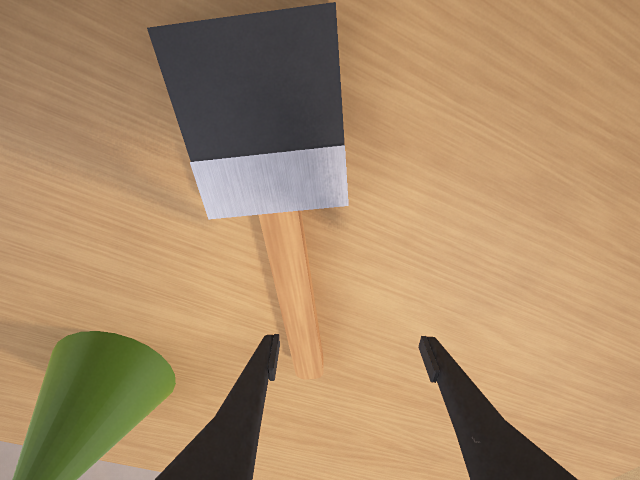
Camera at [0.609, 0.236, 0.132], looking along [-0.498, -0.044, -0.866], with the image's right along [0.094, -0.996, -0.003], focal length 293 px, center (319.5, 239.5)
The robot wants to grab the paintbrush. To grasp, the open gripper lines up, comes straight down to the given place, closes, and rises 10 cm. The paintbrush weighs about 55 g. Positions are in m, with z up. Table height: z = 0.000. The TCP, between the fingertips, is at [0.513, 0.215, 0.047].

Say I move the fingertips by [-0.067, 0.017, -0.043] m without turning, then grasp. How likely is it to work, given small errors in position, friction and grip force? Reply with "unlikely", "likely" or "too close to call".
likely

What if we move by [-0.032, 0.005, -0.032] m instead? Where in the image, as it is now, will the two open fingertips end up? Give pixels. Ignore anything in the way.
[277, 332] and [380, 333]
